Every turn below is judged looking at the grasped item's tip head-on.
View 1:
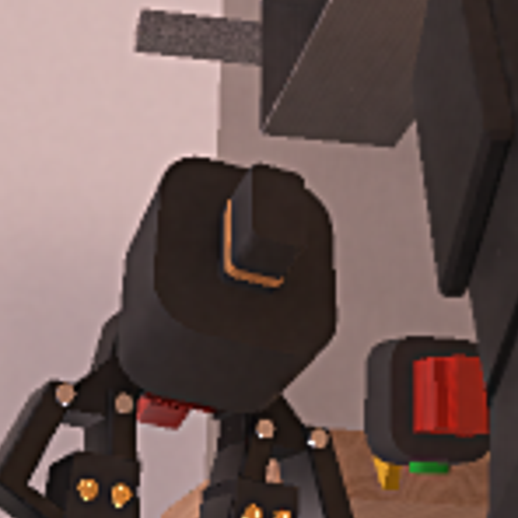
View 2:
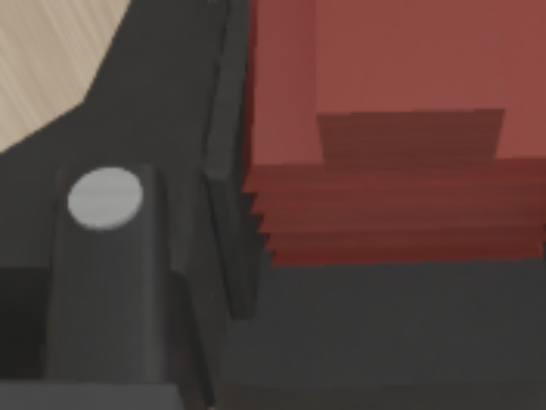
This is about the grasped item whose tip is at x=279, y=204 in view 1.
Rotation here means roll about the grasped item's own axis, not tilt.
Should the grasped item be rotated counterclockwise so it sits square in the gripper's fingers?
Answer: yes
